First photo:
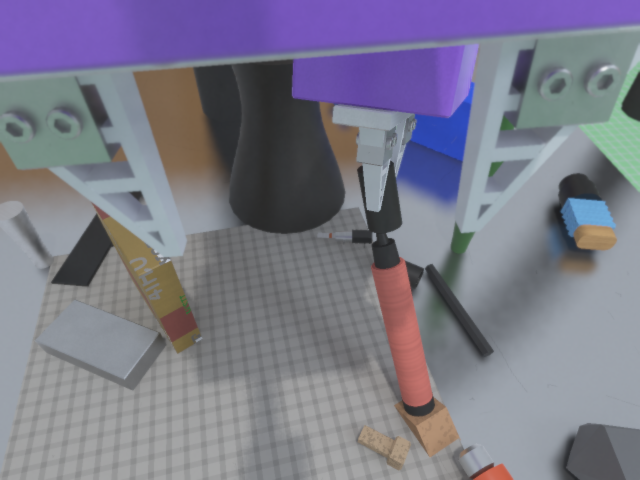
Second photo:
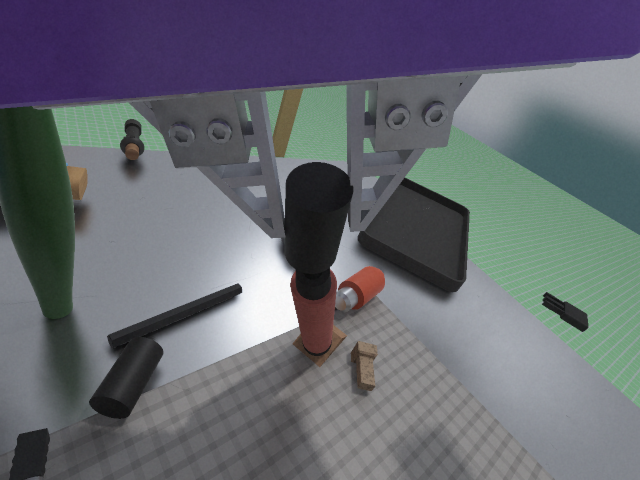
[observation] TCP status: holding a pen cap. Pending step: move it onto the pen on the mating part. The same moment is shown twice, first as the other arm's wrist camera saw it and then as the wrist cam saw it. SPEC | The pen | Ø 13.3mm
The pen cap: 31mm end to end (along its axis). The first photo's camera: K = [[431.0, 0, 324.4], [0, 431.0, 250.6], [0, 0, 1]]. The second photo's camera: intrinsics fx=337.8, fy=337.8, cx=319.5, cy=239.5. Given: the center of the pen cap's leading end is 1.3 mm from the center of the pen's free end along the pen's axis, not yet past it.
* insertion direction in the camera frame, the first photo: [0.25, 0.91, 0.34]
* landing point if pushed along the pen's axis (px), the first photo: [385, 227]
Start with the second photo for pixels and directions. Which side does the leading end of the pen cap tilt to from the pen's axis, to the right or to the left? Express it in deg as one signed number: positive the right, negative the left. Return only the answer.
-6.3
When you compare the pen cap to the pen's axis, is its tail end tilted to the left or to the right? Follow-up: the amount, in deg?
6.3 degrees right
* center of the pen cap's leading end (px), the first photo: [385, 225]
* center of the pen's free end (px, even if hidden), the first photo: [379, 228]
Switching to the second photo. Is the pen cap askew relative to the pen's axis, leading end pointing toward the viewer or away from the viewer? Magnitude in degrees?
4.5 degrees toward
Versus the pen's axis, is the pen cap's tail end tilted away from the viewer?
yes
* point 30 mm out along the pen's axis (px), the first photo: [366, 170]
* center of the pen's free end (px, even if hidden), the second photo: [312, 260]
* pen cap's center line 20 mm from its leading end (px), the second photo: [316, 212]
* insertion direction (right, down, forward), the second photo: [0.01, 0.49, 0.87]
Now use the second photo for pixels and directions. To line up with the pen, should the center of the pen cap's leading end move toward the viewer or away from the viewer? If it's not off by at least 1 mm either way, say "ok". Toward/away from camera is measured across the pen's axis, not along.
toward
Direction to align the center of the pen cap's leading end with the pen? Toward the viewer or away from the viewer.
toward
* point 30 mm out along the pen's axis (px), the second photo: [308, 208]
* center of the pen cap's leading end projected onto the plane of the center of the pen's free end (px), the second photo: [310, 252]
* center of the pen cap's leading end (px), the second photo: [310, 251]
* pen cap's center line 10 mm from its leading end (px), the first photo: [382, 207]
